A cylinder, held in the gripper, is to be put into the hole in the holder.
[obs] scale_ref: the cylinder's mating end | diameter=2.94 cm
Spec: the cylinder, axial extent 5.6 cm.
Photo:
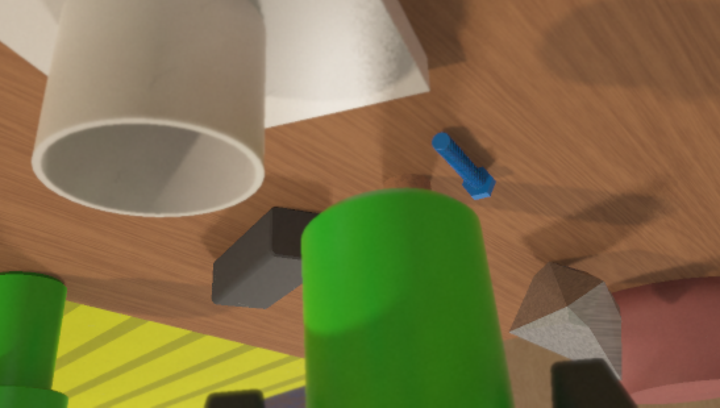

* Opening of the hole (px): [151, 173]
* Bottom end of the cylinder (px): [390, 228]
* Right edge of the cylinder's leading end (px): [467, 226]
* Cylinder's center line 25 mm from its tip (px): [407, 383]
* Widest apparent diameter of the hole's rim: 215 px
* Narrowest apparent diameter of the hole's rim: 90 px
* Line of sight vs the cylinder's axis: 63°
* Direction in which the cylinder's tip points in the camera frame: [-0.08, -0.79, 0.61]
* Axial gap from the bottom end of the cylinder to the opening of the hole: 7.5 mm
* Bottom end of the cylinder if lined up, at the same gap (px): [147, 218]
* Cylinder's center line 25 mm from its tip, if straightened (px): [402, 388]

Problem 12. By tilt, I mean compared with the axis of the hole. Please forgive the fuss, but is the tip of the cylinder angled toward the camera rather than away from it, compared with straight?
No

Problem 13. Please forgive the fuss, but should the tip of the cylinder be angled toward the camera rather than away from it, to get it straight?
Yes

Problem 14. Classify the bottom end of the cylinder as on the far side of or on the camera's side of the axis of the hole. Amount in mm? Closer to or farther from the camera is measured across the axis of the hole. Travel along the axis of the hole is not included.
Far side, 5.2 mm

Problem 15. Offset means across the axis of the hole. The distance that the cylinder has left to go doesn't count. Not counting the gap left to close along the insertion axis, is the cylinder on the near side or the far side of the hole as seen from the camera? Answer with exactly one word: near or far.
far
